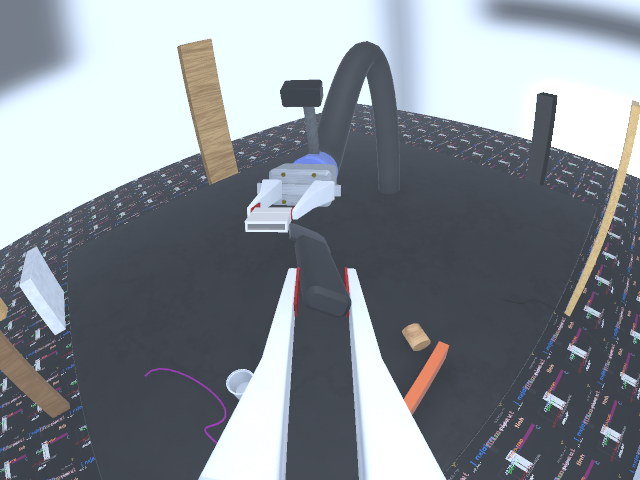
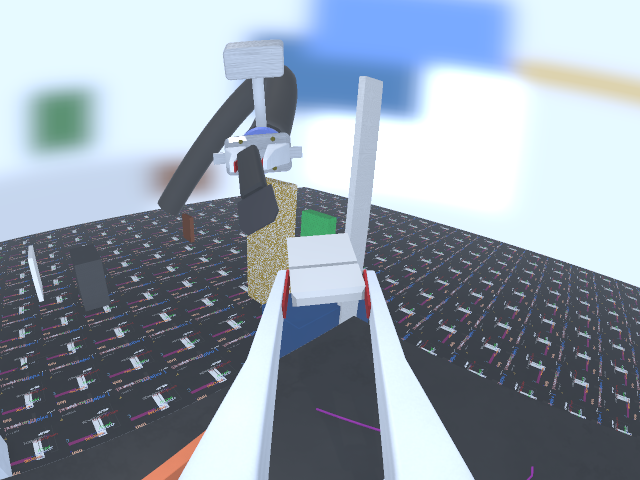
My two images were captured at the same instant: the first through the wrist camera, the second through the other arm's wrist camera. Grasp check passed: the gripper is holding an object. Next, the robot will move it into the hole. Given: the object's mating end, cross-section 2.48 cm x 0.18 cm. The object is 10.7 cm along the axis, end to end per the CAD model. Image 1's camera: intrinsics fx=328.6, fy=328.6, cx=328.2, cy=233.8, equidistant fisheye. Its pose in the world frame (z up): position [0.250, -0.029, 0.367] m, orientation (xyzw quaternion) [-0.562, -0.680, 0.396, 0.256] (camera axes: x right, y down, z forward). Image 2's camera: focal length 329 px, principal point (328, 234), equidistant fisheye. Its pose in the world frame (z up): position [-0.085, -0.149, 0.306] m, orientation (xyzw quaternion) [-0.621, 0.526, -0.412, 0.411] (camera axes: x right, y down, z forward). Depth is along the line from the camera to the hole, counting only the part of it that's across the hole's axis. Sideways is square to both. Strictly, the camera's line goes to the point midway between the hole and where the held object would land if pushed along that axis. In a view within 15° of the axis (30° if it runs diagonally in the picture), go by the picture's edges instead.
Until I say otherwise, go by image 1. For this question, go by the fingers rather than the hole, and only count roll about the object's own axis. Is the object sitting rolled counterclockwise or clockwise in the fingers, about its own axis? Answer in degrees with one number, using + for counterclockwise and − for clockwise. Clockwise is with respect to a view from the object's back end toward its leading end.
-24

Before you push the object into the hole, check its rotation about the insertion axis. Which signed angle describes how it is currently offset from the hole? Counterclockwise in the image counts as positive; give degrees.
-24°

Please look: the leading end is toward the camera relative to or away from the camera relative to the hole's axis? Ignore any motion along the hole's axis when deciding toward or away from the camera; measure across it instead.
Toward

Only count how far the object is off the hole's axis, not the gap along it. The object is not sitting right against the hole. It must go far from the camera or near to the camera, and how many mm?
Far from the camera, by 13 mm.

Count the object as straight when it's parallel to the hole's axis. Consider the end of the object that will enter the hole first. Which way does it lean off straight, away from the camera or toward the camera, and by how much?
Away from the camera, 5°

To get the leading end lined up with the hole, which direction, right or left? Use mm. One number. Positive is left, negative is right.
26

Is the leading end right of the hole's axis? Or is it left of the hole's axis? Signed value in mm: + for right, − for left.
26
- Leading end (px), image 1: (305, 228)
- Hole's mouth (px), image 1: (265, 226)
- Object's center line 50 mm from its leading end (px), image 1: (312, 253)
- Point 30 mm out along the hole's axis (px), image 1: (258, 241)
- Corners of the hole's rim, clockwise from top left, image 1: (247, 223), (284, 224), (284, 229), (247, 229)
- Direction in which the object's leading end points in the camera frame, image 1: [-0.14, -0.28, 0.95]
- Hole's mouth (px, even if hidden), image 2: (317, 241)
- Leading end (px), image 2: (260, 228)
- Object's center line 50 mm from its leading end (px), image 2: (253, 185)
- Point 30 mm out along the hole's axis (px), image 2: (311, 212)
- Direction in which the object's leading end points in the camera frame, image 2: [0.27, 0.59, -0.76]
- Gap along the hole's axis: 12 mm
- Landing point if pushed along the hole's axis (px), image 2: (260, 241)
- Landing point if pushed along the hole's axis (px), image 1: (306, 223)
